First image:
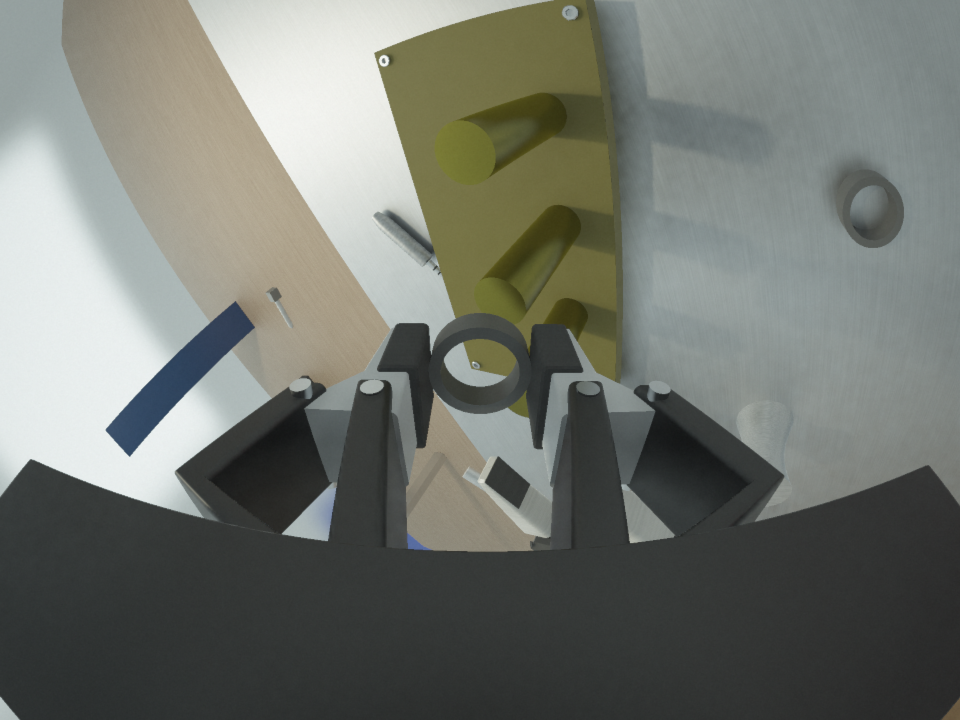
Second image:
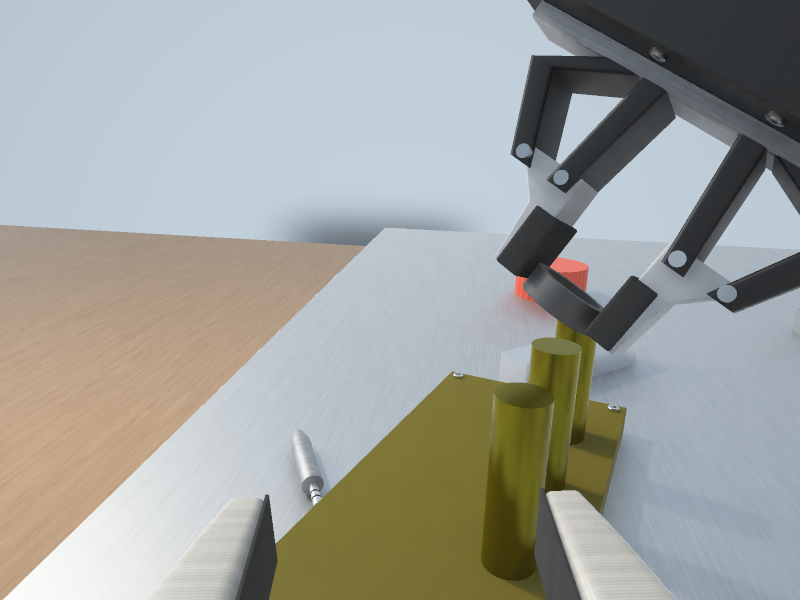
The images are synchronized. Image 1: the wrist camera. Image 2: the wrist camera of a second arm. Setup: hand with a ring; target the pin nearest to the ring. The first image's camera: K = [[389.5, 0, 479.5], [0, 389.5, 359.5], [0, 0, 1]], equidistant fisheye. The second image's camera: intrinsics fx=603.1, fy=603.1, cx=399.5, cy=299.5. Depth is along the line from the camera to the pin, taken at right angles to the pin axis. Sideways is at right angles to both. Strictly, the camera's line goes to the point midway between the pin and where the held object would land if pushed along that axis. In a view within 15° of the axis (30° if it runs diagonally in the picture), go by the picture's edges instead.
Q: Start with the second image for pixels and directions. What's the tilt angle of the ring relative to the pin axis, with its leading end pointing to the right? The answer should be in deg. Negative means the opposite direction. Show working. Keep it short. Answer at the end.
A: Leading end at x=555, y=309
10 mm back along its center line: x=575, y=285
If it were straight, that would be at x=558, y=279
The difference has a component of 17.3 px to the right
At about 3.29 px/mm, that's 17.3 / 3.29 = 5.3 mm
Its rear end leans asin(5.3 / 10) = 32° that way, so its leading end points to the left
Final answer: -32
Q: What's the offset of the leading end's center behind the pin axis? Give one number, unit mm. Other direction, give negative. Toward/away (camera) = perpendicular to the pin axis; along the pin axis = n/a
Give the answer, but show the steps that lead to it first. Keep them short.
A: The second image: leading end at x=555, y=309, pin at x=556, y=345
The first image: leading end at x=480, y=356, pin at x=499, y=302
Let g be the gap along the axis, d the offset away from the second image's camera, and s the offset to the right in the second image
s ≈ -1.4 mm
In the second image it looks 11.4 mm out along the axis: 0.94 g + 0.34 d = 11.4
In the first image it looks 5.0 mm across the axis (right is positive): -0.77 d + 0.64 s = 5.0
Solving: g = 14.9 mm, d = -7.7 mm
Final answer: -7.7
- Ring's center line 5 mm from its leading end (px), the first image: x=480, y=366
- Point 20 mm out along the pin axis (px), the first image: x=464, y=346
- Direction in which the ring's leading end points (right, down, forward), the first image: [0.00, -0.52, 0.86]
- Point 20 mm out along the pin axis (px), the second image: x=562, y=288
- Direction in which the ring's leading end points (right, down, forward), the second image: [-0.55, 0.78, 0.29]
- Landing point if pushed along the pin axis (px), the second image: x=551, y=353
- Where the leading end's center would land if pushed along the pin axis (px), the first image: x=503, y=323
